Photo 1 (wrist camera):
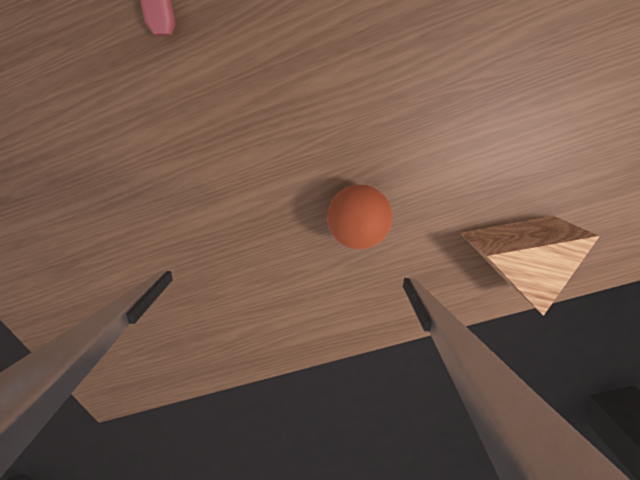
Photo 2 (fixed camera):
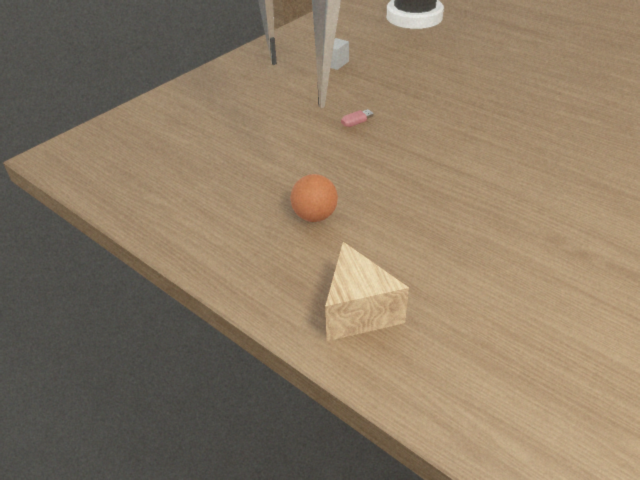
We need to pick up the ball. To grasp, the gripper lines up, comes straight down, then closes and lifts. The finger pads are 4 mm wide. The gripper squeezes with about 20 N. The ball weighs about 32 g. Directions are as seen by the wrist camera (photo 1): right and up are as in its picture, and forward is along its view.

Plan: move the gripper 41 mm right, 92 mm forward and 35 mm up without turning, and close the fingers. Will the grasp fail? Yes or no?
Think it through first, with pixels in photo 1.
Open fingertips: [295, 209] and [424, 214]
Their height above the table: 27 mm
Way in: clear.
The fingers overlap it by 19 mm from their tips.
Width at the pads: 44 mm
Once gripped, the pads press on it about 15° from head-on.
Weight: about 32 g
Center of mass: [359, 217], 5 mm horizontally from the middle of where it's gripped
The pads can hold that.
Answer: No
